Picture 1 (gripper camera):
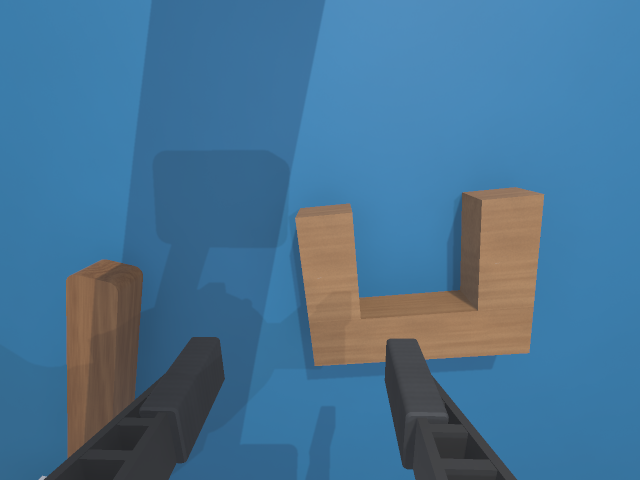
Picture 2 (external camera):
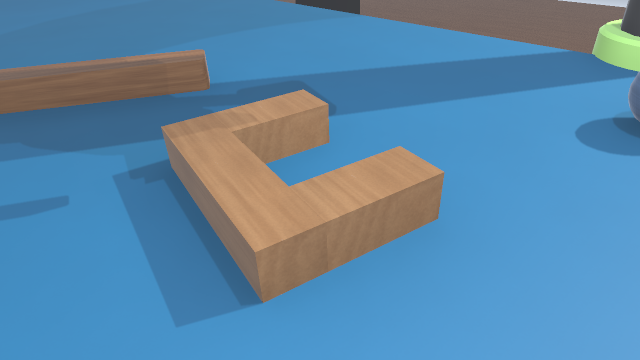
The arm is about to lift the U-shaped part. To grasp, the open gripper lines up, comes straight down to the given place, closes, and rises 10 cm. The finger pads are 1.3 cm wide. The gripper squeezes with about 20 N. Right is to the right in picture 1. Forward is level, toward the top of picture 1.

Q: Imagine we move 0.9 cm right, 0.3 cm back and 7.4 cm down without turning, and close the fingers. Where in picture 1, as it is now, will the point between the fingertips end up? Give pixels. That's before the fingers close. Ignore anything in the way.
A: (333, 274)

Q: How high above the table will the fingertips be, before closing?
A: 1.2 cm

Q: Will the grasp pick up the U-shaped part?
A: Yes.
